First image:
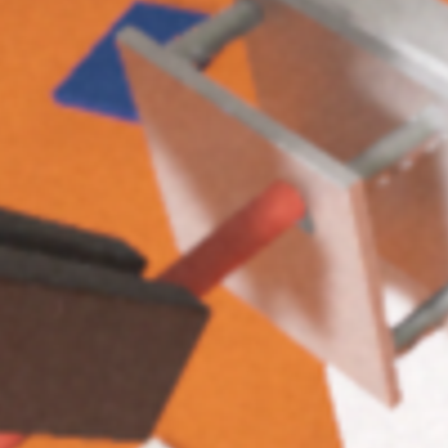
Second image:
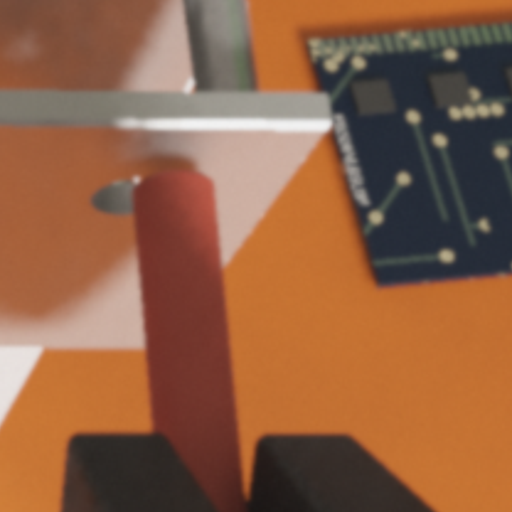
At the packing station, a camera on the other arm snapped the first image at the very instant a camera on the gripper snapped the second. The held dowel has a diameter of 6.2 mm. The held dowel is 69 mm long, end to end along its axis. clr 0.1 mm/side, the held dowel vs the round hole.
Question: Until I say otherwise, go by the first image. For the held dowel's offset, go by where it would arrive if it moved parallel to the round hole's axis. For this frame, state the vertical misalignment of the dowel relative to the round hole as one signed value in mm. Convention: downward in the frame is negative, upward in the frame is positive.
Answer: +2.7 mm
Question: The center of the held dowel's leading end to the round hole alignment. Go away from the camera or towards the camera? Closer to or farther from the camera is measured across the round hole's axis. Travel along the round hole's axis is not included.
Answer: Away
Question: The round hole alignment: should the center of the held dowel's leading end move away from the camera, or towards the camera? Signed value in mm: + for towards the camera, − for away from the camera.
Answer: -5.2
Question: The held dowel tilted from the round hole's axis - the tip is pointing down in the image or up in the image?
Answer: Up
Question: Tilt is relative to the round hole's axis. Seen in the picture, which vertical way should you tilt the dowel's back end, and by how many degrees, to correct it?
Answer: Up, 3.7°
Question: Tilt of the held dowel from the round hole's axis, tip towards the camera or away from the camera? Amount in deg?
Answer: Towards, 3.6°
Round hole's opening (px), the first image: [300, 214]
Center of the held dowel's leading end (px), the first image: [292, 196]
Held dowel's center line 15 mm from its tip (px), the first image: [209, 262]
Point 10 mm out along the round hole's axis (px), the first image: [245, 253]
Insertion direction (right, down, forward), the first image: [0.74, -0.54, 0.39]
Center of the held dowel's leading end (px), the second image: [172, 183]
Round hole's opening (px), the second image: [130, 197]
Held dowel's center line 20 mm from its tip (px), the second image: [195, 431]
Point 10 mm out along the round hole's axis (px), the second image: [143, 309]
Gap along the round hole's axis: 1.6 mm
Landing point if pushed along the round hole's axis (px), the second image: [170, 164]
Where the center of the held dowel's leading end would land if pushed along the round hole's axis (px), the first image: [301, 189]
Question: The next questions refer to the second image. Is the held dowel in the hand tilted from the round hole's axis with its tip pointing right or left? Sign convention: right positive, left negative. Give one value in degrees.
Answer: 1.4
